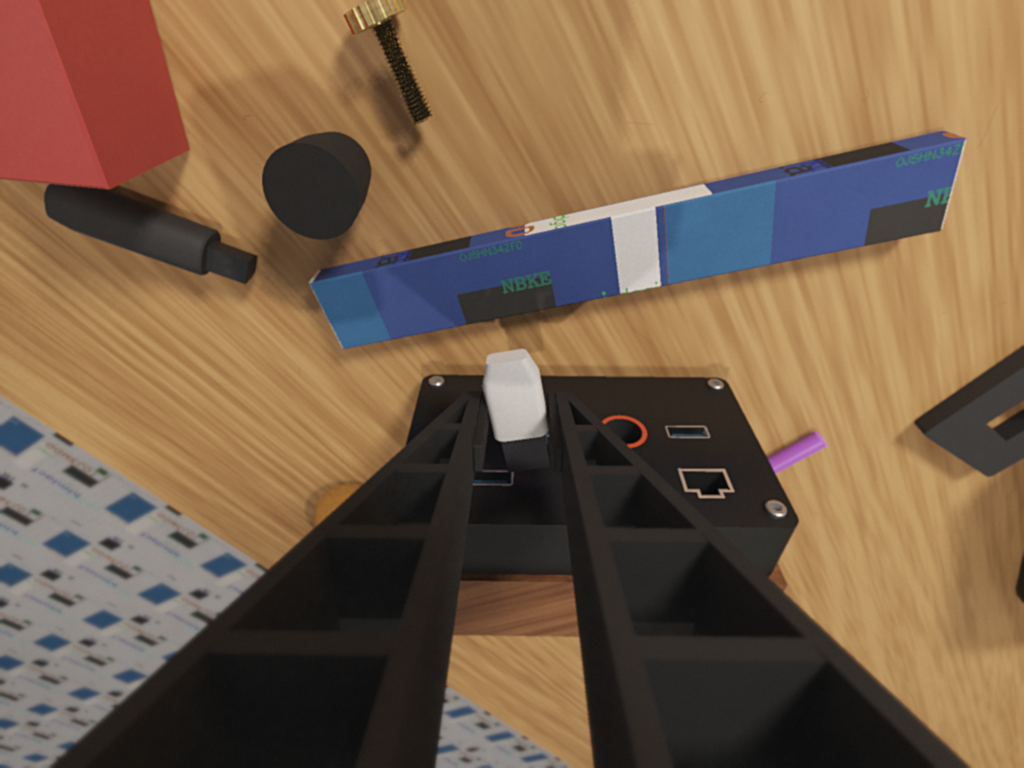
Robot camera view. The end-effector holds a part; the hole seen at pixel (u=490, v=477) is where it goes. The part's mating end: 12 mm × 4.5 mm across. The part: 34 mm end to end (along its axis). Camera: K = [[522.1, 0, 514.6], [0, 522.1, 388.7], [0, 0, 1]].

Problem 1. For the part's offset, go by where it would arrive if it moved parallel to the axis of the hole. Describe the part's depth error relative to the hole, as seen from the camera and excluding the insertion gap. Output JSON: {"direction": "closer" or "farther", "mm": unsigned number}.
{"direction": "closer", "mm": 0.9}

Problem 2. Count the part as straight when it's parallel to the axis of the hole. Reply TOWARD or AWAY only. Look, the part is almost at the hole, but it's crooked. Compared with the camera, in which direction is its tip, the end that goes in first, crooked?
TOWARD

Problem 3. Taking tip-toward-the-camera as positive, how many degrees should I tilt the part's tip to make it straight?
-8 degrees

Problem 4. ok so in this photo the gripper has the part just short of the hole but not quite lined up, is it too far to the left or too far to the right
too far to the right

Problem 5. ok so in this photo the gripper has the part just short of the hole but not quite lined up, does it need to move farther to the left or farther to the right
farther to the left

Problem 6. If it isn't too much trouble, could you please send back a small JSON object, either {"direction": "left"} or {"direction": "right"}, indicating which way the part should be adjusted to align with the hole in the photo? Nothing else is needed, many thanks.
{"direction": "left"}

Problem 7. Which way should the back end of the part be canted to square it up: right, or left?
It should be canted right.
